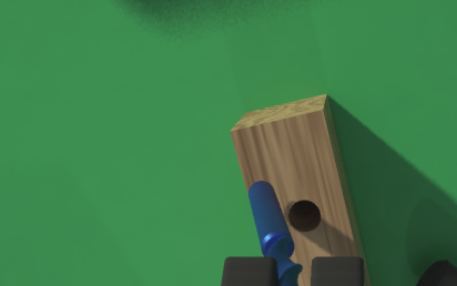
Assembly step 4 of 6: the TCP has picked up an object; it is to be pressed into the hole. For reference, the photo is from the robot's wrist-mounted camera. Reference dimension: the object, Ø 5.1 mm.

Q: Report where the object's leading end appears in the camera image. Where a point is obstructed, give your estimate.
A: [261, 193]

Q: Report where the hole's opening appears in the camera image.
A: [304, 216]

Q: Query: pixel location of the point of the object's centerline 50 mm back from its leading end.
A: [289, 285]

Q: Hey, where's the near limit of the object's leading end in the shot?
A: [264, 183]

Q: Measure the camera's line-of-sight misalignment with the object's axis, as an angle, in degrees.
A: 14.8 degrees

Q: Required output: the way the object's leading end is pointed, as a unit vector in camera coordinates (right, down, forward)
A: [-0.18, -0.38, 0.91]

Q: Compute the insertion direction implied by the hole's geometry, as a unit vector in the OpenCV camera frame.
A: [0.00, -0.38, 0.92]

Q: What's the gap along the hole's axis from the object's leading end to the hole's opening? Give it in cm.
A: 0.3 cm

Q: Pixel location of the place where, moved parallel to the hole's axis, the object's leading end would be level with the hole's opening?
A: [263, 189]

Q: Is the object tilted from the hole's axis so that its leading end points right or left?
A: Left

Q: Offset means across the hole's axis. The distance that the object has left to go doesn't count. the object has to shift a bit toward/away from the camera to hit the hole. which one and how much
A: away, 3 mm

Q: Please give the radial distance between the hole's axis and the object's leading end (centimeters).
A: 1.0 cm
